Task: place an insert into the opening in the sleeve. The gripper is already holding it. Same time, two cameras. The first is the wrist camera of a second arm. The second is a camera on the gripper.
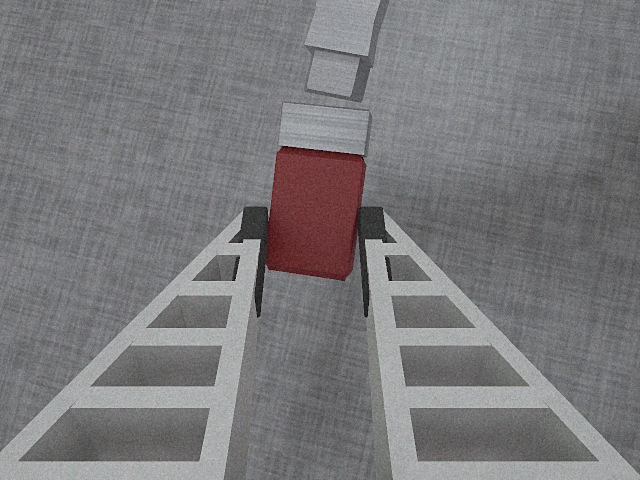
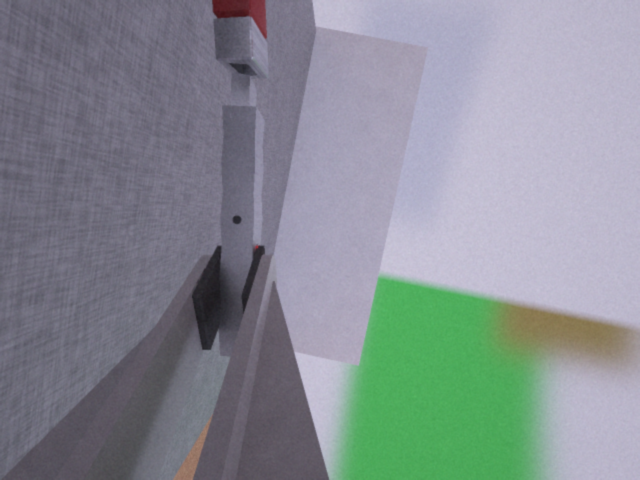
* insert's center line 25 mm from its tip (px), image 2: [243, 175]
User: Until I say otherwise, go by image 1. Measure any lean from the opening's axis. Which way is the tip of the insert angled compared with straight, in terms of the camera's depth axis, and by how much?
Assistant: Toward the camera, 2°
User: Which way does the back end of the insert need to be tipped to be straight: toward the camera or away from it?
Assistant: The back end needs to be tipped toward the camera.
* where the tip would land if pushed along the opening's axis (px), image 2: [244, 70]
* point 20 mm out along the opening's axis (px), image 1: [340, 13]
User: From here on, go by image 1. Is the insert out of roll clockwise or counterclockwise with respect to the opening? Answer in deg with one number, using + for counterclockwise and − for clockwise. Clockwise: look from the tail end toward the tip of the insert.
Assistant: -4
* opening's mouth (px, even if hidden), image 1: [328, 108]
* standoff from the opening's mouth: 2.9 mm
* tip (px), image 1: [330, 94]
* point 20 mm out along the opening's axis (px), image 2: [249, 147]
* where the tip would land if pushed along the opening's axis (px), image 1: [328, 108]
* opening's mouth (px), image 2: [244, 70]
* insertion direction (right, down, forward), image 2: [-0.03, -0.99, -0.17]
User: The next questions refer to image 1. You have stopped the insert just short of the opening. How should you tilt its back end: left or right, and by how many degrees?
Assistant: Left, 7°
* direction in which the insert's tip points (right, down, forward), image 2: [0.03, -1.00, -0.06]
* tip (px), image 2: [245, 81]
